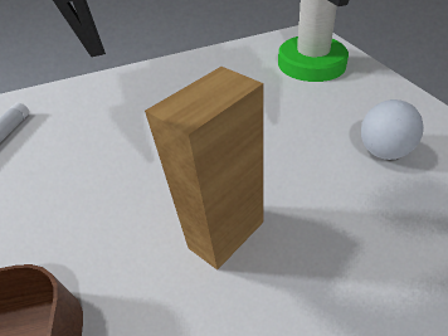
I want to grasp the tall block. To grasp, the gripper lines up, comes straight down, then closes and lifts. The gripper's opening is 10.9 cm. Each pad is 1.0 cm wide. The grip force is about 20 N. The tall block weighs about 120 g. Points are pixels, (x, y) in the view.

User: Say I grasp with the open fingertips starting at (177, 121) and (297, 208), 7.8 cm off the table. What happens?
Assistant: It's held firmly, and lifts cleanly.
